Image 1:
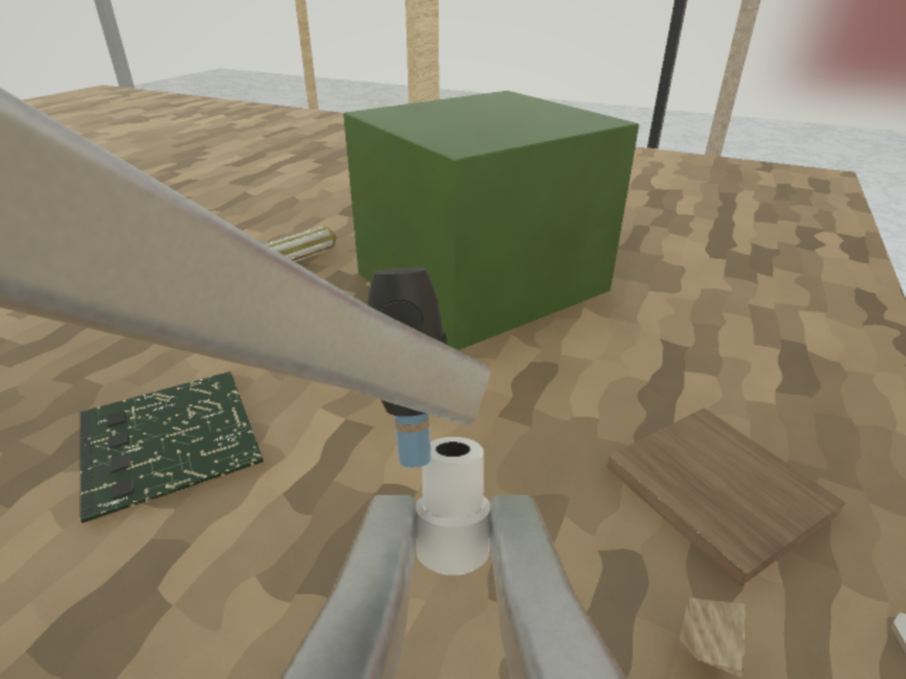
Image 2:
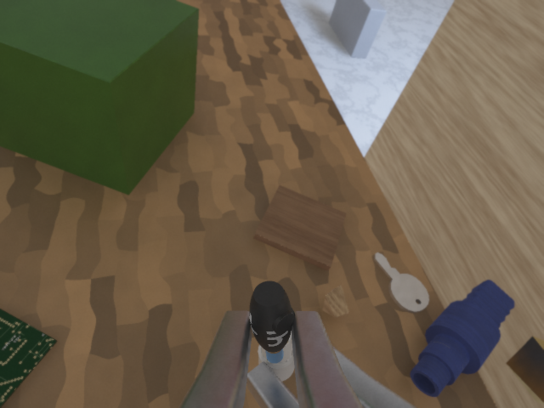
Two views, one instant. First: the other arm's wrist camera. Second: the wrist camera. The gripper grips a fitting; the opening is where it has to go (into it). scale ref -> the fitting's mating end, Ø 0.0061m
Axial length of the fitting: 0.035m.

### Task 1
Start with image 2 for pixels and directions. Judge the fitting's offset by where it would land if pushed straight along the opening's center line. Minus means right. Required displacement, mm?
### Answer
-0.8 mm
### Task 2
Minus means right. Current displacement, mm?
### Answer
0.8 mm
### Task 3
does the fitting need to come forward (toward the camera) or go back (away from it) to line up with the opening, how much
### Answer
back, 9.7 mm
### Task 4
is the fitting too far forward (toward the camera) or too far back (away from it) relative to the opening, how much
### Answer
too far forward, 9.7 mm
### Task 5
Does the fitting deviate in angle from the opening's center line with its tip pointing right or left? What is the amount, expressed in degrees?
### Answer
right, 3°
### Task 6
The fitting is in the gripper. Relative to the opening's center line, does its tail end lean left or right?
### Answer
left
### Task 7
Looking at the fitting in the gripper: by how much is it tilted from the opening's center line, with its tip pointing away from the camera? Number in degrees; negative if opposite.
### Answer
1
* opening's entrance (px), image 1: (452, 449)
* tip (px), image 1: (415, 460)
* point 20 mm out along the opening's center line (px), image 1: (452, 351)
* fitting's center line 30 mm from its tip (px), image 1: (402, 301)
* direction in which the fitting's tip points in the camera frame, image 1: [0.06, 0.97, 0.24]
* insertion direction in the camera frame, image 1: [0.00, 0.97, 0.26]
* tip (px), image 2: (274, 355)
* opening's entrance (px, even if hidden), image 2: (277, 332)
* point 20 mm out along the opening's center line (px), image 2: (278, 298)
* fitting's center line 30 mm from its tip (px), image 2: (269, 304)
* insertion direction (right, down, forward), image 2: [0.00, 0.80, 0.60]
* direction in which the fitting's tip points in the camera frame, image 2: [0.06, 0.78, 0.62]
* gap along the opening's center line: 0.9 mm
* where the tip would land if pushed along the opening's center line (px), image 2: (274, 356)
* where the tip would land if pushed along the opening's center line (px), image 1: (415, 465)
